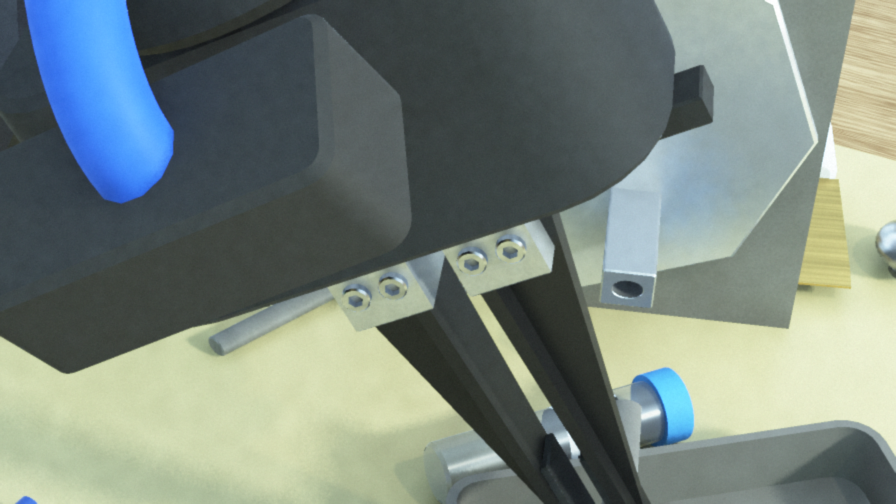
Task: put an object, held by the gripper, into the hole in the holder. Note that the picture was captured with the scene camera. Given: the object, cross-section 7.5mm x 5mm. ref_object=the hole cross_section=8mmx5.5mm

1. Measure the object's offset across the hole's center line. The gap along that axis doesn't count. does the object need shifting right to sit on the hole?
no
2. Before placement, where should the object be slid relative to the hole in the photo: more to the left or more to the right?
It should be slid more to the left.
